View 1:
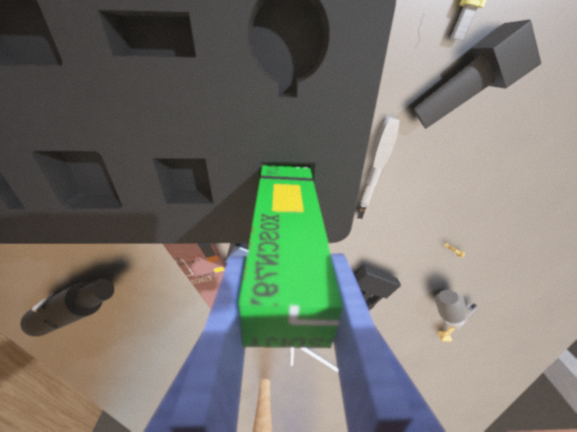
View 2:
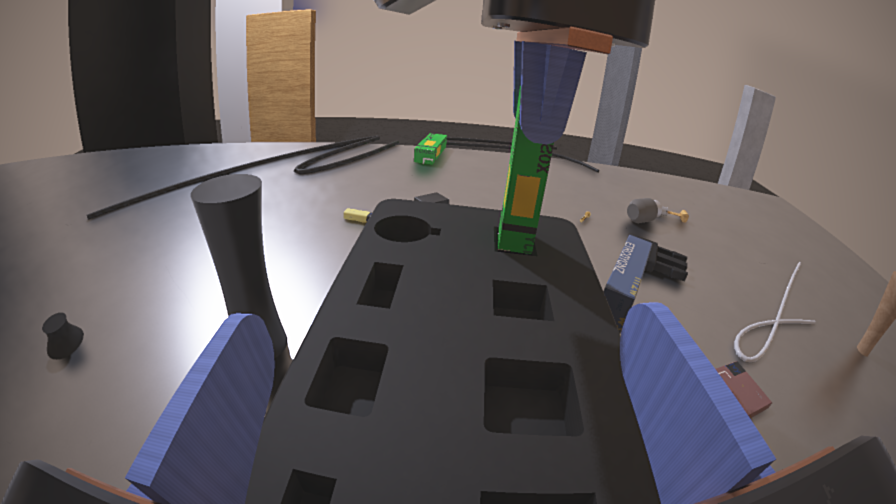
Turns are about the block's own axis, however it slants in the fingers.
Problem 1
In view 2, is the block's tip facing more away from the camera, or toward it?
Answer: away

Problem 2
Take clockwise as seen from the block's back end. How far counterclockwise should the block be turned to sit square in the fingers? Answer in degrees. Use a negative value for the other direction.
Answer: 5

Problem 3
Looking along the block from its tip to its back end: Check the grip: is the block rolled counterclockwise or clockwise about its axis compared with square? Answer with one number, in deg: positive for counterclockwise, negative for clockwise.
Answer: 5
